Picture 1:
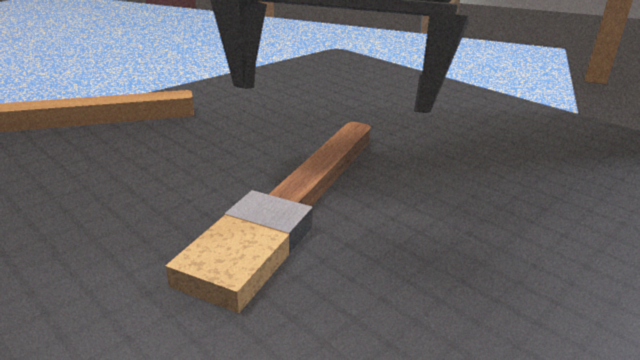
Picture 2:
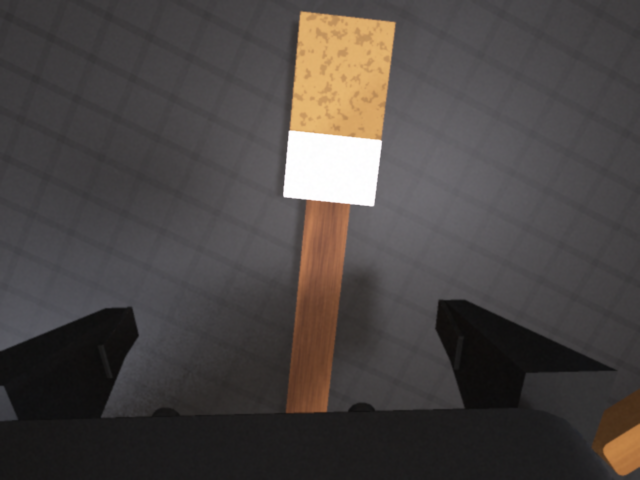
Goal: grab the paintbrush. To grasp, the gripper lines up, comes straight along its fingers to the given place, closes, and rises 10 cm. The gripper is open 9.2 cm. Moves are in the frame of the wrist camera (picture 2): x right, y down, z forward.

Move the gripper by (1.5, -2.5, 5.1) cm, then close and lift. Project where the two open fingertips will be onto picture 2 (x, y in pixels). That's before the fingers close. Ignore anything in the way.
(224, 239) and (437, 234)

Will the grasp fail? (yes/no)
no

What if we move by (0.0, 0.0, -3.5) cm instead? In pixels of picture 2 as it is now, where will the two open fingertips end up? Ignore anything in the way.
(63, 353) and (482, 342)
